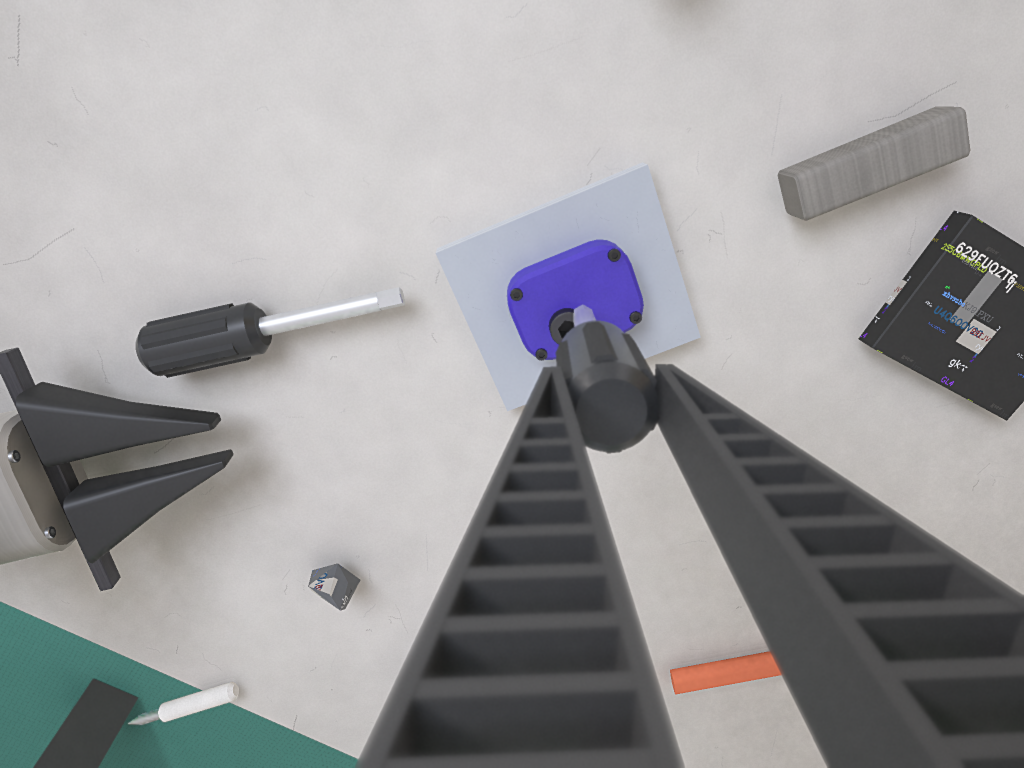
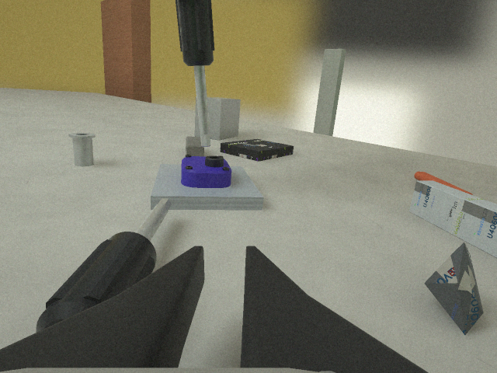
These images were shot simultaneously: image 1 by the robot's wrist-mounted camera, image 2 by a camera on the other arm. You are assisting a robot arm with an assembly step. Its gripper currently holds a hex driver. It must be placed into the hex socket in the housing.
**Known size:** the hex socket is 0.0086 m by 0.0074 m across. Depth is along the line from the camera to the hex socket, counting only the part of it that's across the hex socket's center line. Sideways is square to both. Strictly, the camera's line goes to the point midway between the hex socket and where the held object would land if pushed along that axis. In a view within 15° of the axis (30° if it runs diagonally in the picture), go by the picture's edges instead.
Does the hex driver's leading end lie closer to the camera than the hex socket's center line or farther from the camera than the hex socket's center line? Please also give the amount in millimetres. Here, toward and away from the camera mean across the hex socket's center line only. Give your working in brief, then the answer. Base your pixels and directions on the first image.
The first image: tip at (582, 314), hex socket at (568, 330)
The second image: tip at (206, 146), hex socket at (214, 157)
Let g be the gap along the axis, d the offset away from the first image's camera, and s the offset to the right in the first image
s ≈ 7.4 mm
In the first image it looks -3.8 mm out along the axis: 0.34 g + 0.94 d - 0.04 s = -3.8
In the second image it looks 8.8 mm out along the axis: 0.98 g + 0.02 d + 0.21 s = 8.8
Solving: g = 7.5 mm, d = -6.4 mm
Answer: Closer, 6.4 mm
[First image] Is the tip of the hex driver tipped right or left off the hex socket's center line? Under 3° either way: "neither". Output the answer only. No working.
neither
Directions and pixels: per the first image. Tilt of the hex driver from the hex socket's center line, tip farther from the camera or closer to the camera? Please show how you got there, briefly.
If it were straight, the hex driver would be seen about 19° from end-on
It's seen about 12° from end-on
Its tail end leans 19 - 12 = 7° closer to the camera, so its tip points farther from the camera
Answer: Farther
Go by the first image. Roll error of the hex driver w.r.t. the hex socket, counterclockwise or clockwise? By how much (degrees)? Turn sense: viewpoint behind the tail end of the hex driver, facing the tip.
Clockwise, 22°
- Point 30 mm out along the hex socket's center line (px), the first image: (578, 357)
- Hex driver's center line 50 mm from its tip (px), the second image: (200, 80)
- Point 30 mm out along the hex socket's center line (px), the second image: (216, 118)
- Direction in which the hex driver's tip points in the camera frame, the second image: [0.03, 0.94, 0.35]
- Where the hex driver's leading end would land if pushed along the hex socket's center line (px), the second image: (205, 155)
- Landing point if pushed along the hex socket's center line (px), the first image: (580, 308)
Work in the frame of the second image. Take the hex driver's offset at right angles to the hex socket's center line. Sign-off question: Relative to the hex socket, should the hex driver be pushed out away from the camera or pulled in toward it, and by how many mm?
In toward the camera, 6.7 mm
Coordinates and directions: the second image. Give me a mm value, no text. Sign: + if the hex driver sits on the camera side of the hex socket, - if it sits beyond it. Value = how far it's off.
-6.7
